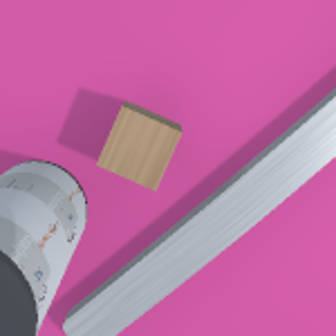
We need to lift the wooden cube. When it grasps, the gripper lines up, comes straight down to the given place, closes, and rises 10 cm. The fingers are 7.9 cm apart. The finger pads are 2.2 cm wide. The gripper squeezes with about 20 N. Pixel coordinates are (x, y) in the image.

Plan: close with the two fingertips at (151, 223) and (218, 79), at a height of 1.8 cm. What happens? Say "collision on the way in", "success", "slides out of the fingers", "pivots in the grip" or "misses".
slides out of the fingers
